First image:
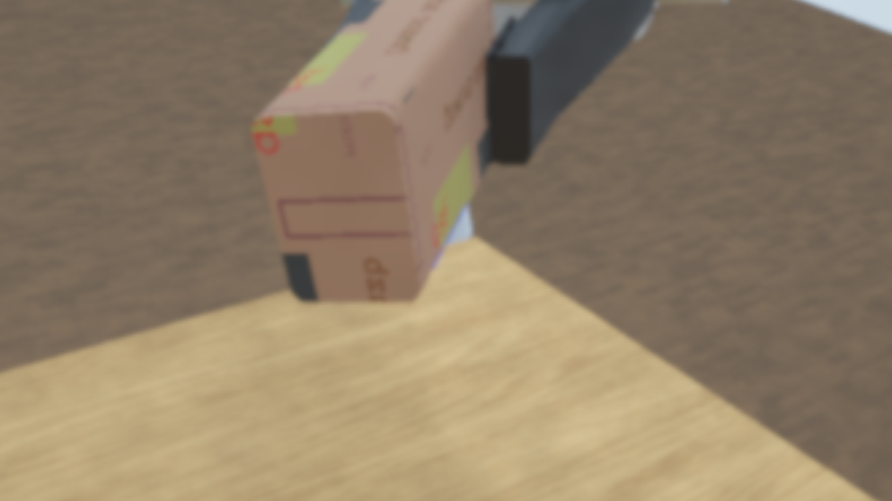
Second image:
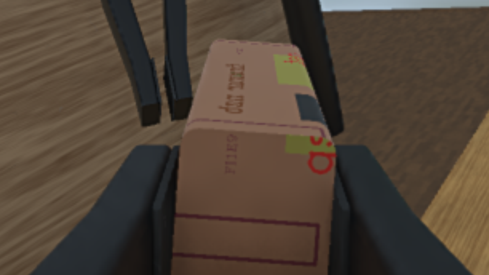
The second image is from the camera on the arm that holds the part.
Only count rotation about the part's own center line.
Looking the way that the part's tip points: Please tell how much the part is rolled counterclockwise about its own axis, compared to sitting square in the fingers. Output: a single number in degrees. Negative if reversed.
-4
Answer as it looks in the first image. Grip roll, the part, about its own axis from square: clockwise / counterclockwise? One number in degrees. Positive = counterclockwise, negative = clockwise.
+4
